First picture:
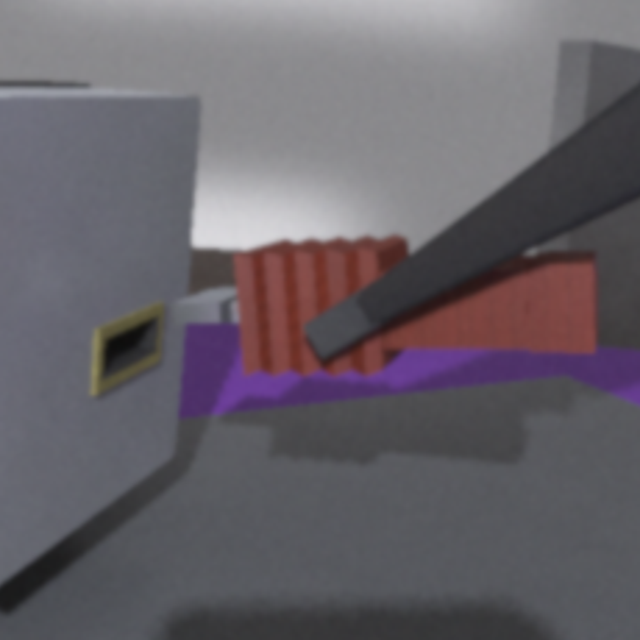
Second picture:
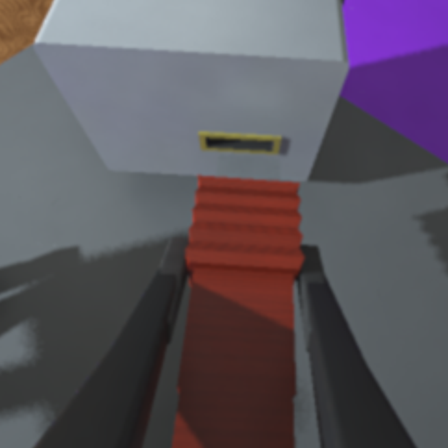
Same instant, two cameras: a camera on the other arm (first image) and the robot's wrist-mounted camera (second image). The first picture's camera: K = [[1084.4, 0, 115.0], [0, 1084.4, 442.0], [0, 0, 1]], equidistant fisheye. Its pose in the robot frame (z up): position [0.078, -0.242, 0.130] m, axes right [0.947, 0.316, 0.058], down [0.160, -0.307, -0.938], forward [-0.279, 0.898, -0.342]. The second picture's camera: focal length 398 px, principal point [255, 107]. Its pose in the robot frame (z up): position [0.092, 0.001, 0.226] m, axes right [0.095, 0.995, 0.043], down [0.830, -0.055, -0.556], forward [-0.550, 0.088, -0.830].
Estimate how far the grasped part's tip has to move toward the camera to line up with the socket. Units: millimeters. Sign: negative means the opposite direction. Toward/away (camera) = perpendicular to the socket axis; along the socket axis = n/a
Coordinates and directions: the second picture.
-12
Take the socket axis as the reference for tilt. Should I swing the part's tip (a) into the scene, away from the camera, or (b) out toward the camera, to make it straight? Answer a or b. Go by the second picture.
b
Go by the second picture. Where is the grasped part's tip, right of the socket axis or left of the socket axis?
Right
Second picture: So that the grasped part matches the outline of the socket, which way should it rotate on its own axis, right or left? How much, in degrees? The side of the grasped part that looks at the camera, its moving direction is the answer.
1° left
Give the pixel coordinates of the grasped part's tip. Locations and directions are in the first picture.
[191, 305]
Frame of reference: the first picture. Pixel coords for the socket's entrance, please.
[131, 346]
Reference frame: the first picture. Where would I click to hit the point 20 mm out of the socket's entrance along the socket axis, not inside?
[206, 360]
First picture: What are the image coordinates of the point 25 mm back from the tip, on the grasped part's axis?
[287, 302]
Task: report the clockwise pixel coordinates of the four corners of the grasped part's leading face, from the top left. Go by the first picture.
[169, 304], [209, 289], [210, 307], [171, 322]
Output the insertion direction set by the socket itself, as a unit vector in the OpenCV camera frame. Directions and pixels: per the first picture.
[-0.89, -0.20, 0.40]
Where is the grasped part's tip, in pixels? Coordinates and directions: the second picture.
[249, 159]
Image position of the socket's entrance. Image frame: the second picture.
[239, 144]
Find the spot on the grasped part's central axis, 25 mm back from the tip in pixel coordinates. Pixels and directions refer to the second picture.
[246, 211]
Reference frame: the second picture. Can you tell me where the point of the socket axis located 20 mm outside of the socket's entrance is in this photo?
[236, 184]
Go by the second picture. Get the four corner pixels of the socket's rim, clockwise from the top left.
[207, 138], [272, 142], [270, 150], [208, 147]
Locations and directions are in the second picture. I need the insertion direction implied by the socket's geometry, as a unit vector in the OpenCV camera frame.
[0.04, -0.83, 0.56]
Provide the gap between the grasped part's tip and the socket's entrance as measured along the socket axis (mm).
13
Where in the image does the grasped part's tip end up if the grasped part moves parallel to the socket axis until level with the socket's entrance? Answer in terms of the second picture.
[250, 132]
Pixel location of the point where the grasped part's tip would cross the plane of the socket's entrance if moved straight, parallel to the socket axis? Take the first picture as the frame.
[143, 297]
